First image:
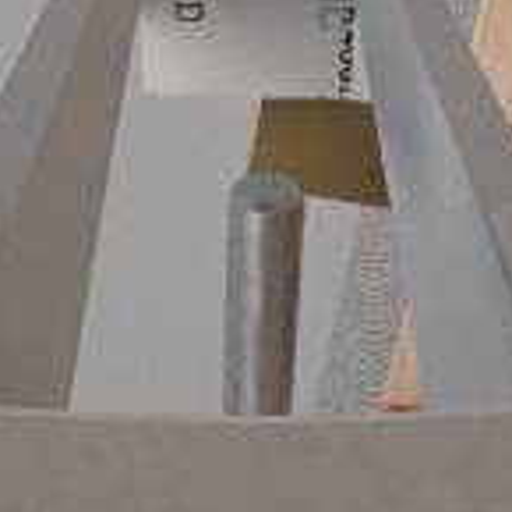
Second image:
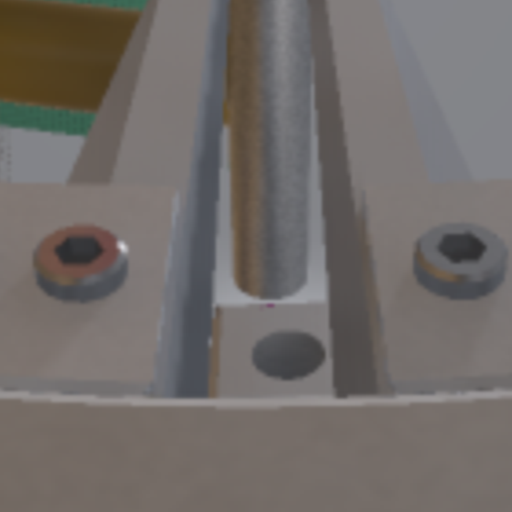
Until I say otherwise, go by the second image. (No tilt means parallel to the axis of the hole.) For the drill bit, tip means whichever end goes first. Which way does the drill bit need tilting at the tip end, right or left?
Right
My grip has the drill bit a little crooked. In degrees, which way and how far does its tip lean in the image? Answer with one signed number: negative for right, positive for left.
2°
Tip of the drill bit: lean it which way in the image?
Right
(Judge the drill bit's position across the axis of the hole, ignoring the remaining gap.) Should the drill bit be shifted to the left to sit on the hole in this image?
No
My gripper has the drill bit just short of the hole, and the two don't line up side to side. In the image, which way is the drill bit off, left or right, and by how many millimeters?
Left, 2.6 mm
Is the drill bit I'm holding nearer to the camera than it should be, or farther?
It's nearer than it should be.
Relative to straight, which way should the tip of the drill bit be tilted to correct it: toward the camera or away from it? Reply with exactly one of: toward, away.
toward
